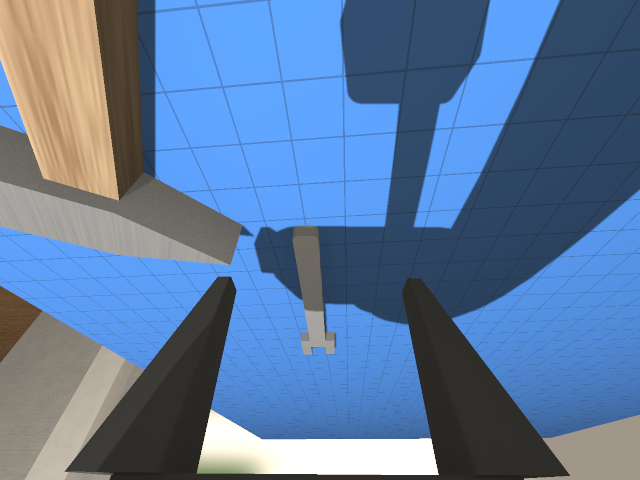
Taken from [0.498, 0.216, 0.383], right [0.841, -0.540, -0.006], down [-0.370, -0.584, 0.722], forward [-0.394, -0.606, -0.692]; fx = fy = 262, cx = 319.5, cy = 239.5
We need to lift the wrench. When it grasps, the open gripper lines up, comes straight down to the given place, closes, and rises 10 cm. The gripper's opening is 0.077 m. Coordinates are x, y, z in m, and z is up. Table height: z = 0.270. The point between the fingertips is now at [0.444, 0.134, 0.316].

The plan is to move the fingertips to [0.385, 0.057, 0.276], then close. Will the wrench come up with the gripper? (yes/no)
yes

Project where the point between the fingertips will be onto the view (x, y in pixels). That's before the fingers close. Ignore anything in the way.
[309, 310]

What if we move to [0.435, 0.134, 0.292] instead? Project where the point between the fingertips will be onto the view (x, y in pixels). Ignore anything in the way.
[303, 252]

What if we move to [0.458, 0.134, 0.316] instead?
[344, 274]

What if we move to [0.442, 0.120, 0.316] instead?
[330, 299]

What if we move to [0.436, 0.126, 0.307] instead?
[312, 283]
